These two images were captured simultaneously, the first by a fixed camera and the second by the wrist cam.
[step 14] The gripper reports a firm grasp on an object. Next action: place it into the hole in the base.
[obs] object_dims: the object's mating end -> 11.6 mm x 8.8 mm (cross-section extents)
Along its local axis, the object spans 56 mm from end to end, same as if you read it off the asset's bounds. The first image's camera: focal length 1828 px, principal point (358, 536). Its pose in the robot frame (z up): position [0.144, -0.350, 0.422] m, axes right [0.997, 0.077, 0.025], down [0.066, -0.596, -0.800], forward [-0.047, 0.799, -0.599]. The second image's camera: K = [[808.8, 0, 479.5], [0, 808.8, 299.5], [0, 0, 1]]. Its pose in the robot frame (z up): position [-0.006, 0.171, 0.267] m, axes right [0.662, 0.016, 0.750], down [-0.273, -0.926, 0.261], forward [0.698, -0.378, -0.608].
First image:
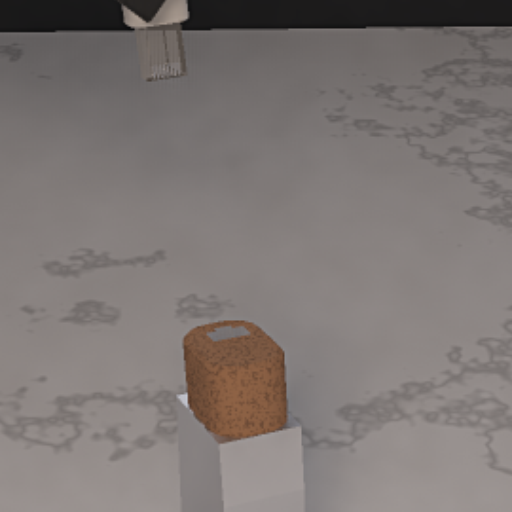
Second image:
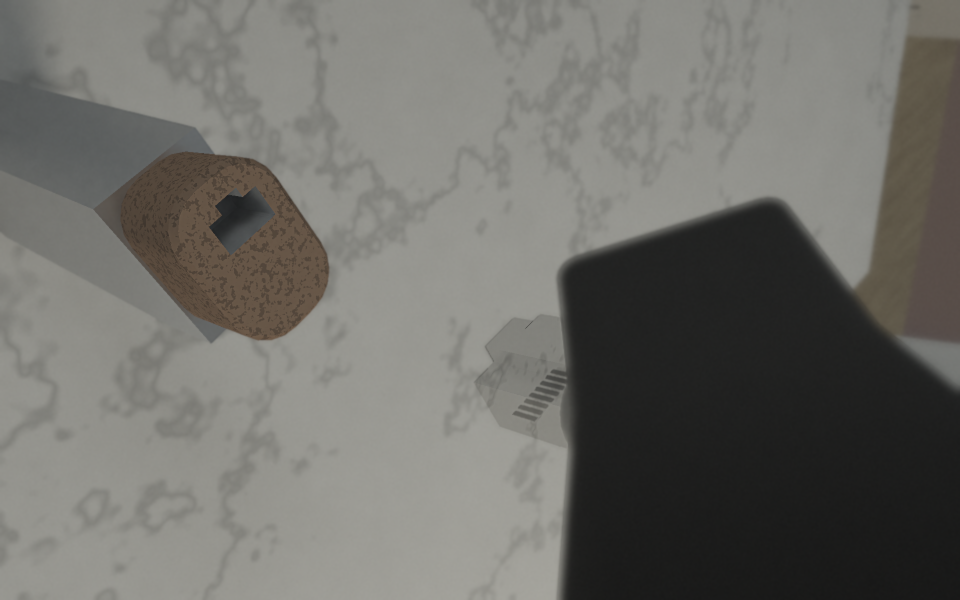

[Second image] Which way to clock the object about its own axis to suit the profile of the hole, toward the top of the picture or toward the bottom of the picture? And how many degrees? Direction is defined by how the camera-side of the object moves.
down, 5 degrees
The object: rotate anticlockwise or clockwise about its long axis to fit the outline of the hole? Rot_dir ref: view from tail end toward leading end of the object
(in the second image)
anticlockwise
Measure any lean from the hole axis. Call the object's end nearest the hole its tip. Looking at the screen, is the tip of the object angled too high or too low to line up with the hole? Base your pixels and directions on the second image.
Too low
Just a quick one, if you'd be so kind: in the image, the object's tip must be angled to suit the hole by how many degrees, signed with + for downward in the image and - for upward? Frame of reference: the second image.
-3°
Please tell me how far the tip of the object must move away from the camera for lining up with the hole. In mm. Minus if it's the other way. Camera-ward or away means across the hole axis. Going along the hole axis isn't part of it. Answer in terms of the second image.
8.0
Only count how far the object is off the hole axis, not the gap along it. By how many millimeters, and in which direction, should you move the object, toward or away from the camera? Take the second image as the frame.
8.0 mm away from the camera
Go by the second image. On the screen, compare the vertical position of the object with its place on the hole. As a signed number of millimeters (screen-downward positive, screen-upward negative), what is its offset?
+10.7 mm
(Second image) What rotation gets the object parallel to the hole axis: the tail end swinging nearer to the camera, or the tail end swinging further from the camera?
further
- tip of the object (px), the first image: (164, 77)
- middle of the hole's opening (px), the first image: (228, 333)
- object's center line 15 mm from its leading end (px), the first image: (157, 22)
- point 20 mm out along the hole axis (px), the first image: (224, 271)
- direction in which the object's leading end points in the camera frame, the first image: [0.10, 0.91, 0.41]
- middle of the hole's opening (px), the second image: (243, 220)
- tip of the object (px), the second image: (518, 369)
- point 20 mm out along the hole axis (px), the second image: (302, 232)
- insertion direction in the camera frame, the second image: [-0.70, -0.17, 0.69]
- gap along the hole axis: 80.4 mm
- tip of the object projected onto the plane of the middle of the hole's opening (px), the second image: (189, 267)
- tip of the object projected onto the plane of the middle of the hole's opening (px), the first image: (186, 341)
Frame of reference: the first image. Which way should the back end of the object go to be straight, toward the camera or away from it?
Toward the camera, by 6°.
